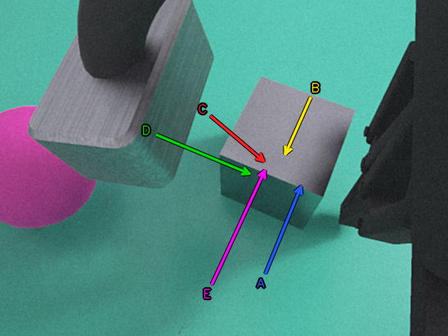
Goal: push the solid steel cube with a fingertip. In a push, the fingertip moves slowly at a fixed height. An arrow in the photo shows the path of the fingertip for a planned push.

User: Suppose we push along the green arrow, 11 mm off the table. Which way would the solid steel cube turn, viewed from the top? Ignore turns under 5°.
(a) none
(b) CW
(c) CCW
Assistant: c
